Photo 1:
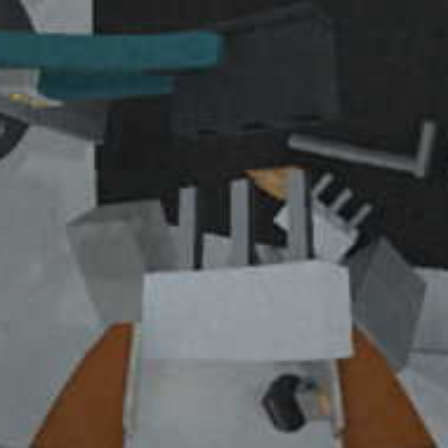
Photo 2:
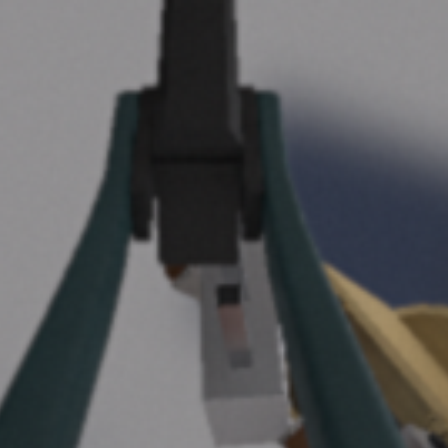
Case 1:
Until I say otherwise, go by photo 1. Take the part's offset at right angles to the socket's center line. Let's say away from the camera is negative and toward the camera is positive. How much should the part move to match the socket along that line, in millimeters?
-3.5 mm
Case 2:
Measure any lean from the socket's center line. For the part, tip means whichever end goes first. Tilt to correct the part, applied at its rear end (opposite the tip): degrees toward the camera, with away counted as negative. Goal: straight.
-8°
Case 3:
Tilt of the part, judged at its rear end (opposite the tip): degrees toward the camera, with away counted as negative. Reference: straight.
8°
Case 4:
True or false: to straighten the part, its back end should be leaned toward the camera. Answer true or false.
false
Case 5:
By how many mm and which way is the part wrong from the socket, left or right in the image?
2.0 mm left
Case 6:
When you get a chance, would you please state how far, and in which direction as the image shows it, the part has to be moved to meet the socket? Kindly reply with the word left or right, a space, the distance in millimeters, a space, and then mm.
right 2.0 mm
